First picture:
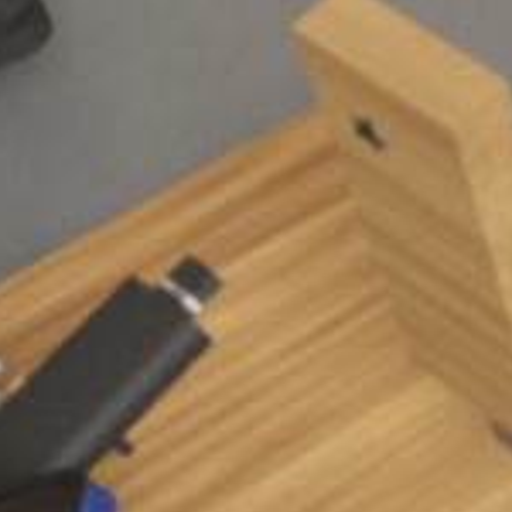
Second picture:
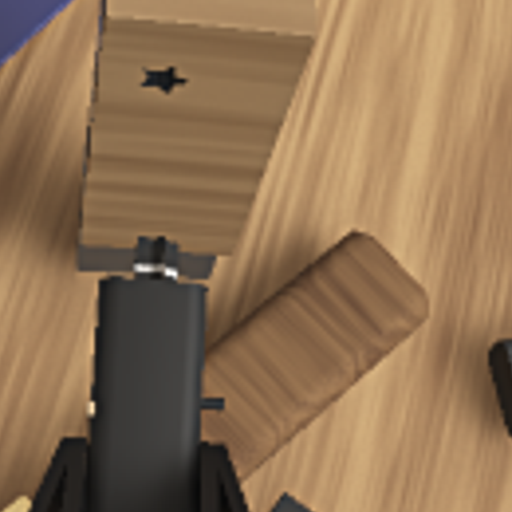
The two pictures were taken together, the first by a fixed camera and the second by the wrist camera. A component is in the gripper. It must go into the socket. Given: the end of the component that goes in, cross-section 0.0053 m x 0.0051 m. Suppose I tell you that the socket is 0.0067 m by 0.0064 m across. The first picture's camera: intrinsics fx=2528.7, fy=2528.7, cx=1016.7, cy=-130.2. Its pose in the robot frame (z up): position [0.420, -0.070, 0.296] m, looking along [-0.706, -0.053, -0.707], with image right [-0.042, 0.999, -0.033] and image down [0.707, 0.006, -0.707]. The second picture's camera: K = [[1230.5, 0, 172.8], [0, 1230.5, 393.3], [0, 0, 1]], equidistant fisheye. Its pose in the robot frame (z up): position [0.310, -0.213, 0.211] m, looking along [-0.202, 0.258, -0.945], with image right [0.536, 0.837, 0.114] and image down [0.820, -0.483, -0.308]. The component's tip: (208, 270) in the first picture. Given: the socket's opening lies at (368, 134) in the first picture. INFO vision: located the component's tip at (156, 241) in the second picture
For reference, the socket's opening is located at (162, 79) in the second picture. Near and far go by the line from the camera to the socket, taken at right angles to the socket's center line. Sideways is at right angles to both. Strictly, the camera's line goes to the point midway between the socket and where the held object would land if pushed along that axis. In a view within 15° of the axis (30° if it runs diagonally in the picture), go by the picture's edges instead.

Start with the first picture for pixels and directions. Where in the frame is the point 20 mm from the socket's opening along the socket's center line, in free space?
(228, 253)
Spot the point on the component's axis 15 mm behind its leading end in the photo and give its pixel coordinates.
(102, 379)
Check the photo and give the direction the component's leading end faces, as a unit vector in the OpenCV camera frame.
[0.59, -0.68, 0.43]
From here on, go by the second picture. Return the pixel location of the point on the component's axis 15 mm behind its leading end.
(148, 366)
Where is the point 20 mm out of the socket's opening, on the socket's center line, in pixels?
(156, 221)
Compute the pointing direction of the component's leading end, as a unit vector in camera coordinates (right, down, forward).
[0.05, -0.99, 0.16]
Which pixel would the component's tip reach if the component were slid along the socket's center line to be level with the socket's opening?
(162, 79)
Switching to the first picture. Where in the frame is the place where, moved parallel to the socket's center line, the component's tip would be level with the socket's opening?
(367, 133)
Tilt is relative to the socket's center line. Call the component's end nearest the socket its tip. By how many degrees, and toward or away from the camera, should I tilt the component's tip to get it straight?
7.3 degrees, away from the camera.
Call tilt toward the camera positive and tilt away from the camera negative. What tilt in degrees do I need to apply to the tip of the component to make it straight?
-7.3°
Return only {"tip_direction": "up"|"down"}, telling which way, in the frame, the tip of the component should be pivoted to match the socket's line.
{"tip_direction": "down"}
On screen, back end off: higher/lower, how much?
Lower, 5.3°
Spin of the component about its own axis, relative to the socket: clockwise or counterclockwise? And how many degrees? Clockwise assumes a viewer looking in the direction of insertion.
Unclear from this view: somewhere between 12.0° clockwise and 16.0° counterclockwise. I'd look again from closer, or from another side.
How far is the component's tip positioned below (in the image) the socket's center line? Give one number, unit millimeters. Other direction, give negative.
-0.1
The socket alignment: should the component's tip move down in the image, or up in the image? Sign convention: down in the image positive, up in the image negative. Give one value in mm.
0.1
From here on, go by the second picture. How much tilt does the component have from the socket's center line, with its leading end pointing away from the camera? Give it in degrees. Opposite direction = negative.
-9.0
